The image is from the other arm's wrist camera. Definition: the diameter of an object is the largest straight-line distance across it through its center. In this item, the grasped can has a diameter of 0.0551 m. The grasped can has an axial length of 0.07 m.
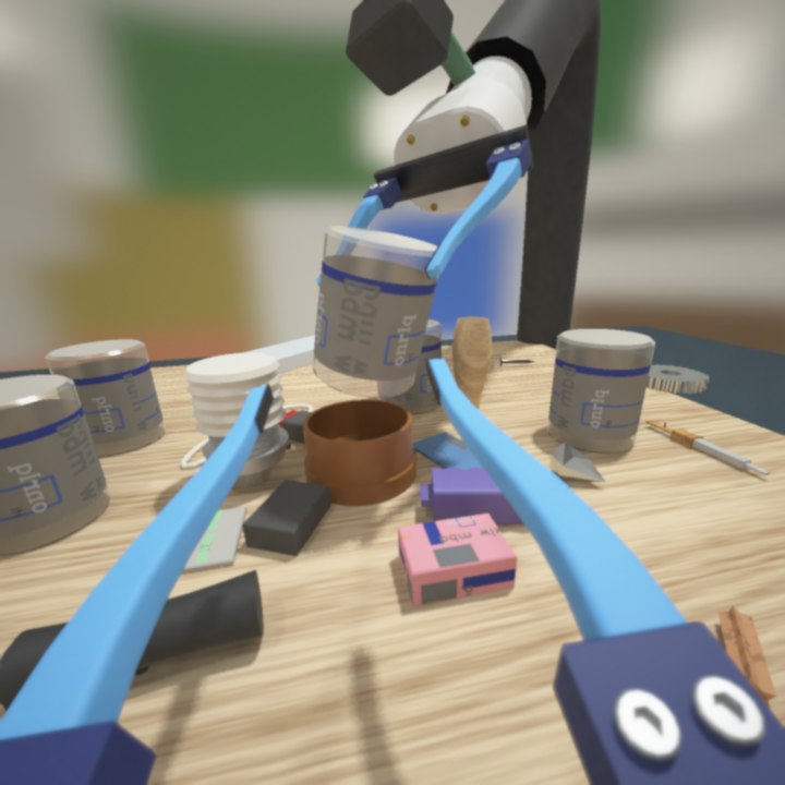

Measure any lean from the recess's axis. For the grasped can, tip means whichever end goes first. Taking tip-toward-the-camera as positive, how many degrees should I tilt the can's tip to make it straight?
9 degrees
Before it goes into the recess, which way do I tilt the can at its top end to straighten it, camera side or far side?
Far side
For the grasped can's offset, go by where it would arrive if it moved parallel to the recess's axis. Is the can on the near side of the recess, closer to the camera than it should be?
Yes
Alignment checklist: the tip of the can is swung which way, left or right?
left
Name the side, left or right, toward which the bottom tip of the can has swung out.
left
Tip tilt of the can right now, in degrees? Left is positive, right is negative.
+11°
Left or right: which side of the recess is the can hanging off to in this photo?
right
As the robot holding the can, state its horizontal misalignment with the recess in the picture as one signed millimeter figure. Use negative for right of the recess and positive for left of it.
-4.4 mm
